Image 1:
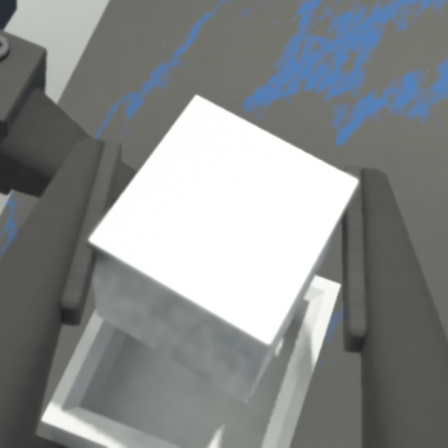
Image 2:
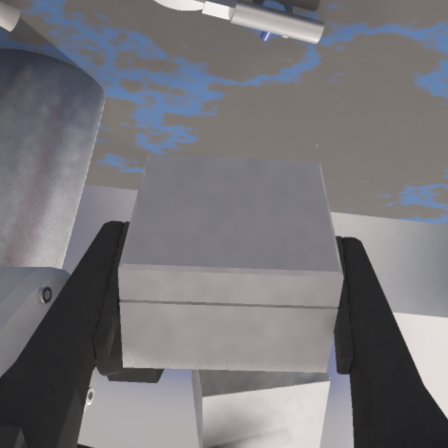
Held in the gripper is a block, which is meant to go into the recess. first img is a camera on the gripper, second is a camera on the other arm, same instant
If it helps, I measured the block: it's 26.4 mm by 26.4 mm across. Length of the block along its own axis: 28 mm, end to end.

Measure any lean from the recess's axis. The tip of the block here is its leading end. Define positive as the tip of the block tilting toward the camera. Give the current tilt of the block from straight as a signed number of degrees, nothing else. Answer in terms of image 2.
2
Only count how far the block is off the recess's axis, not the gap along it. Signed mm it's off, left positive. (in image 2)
-7 mm
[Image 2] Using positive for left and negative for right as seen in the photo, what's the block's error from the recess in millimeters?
-7 mm
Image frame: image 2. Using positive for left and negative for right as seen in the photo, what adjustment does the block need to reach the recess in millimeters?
+7 mm
